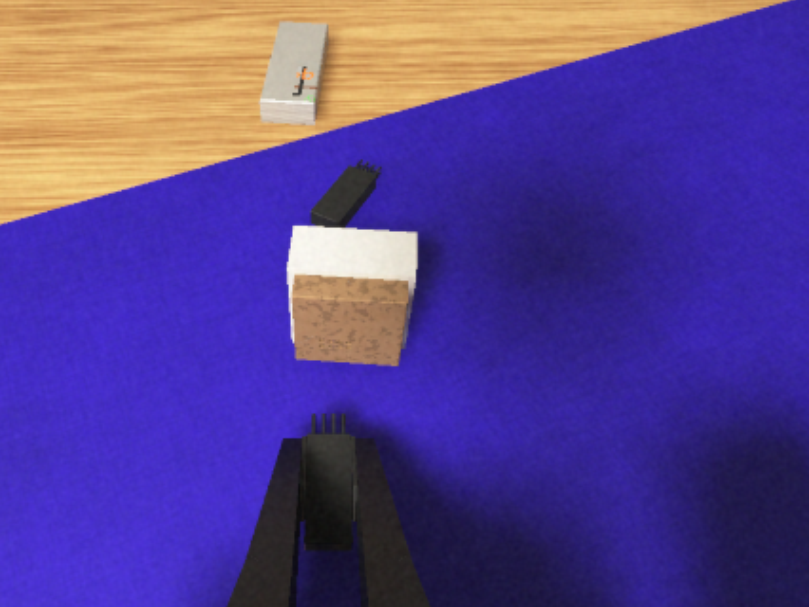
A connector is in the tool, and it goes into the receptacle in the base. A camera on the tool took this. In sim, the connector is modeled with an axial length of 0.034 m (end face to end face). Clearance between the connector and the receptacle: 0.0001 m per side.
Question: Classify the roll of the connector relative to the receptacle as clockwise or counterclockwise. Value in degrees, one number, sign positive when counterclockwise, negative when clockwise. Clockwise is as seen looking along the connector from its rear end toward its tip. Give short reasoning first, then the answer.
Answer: Across its tip, its midline runs from (312, 416) to (344, 416)
Matched to the receptacle, that would run from (312, 416) to (344, 416)
So it's rolled about 0°
Answer: 0
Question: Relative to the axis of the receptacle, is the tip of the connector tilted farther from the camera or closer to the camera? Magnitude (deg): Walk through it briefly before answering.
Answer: If it were straight, the connector would be seen about 61° from end-on
It's seen about 63° from end-on
Its rear end leans 63 - 61 = 2° farther from the camera, so its tip points closer to the camera
Answer: 2° closer
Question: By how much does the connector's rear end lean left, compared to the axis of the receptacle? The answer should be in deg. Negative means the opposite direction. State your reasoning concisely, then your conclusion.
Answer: Tip at (328, 416)
30 mm back along its center line: (328, 531)
If it were straight, that would be at (318, 529)
The difference has a component of 10.3 px right
At about 4.25 px/mm, that's 10.3 / 4.25 = 2.4 mm
Its rear end leans asin(2.4 / 30) = 5° that way, so its tip points left
Answer: -5
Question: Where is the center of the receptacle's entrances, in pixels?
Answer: (335, 344)
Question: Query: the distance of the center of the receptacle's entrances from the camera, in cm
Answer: 19.4 cm
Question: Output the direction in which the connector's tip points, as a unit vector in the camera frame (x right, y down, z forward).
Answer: [0.00, -0.81, 0.58]
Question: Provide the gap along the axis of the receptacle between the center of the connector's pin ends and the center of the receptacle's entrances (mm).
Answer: 23.0
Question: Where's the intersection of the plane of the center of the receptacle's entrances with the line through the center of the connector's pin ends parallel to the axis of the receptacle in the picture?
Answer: (335, 344)
